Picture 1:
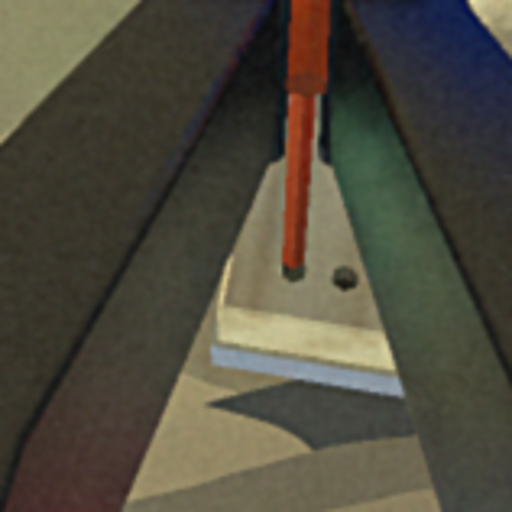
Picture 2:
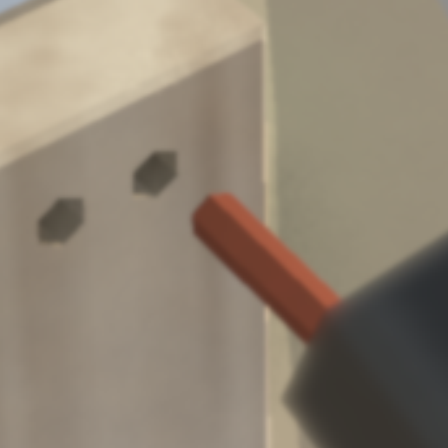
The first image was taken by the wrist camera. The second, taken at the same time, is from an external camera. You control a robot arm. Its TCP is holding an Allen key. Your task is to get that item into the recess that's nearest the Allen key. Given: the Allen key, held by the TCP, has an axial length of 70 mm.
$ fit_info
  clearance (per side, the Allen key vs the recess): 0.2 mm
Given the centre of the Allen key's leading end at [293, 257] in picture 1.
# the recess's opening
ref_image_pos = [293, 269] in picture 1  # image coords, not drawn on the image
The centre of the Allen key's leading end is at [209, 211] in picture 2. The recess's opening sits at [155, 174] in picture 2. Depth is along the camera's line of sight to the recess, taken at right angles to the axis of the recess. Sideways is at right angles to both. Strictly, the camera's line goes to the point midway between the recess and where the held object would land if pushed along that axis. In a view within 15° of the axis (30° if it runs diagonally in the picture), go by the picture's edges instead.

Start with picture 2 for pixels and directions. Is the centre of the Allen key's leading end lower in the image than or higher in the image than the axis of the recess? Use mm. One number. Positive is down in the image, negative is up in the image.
-0.5
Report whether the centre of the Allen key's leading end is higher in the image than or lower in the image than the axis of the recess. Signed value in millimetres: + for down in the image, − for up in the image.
-0.5
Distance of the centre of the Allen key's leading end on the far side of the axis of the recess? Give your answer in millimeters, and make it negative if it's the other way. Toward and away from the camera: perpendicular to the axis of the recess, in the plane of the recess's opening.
-0.9
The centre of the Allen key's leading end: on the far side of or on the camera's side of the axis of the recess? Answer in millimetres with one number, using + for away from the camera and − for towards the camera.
-0.9
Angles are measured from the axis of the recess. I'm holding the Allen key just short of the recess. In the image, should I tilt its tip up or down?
Down
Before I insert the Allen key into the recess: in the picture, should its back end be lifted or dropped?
Lifted
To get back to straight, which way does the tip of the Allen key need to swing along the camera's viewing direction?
Away from the camera
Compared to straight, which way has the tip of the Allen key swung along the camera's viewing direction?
Toward the camera
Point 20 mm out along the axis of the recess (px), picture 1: [296, 196]
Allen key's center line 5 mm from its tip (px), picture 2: [259, 259]
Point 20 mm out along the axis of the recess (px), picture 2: [358, 356]
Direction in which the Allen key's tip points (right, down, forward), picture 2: [-0.60, -0.52, 0.61]
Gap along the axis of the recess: 5.7 mm
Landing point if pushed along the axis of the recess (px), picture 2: [153, 161]
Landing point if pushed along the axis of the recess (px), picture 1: [292, 277]
